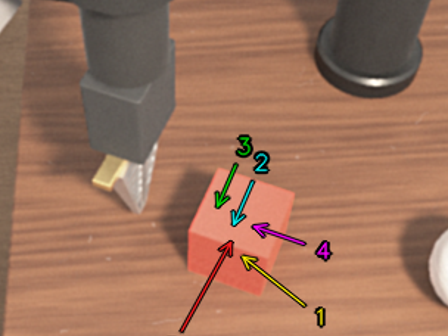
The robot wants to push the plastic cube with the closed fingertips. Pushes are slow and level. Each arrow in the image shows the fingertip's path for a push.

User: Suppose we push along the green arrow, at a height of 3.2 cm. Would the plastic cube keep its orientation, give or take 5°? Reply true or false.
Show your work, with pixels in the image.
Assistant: The push goes from (235, 164) to (217, 206).
In the image, it goes mostly down.
The center of mass is at (239, 232).
The push's line passes left of the center of mass.
Pushing down, left of the center of mass, turns it counterclockwise.
Answer: false
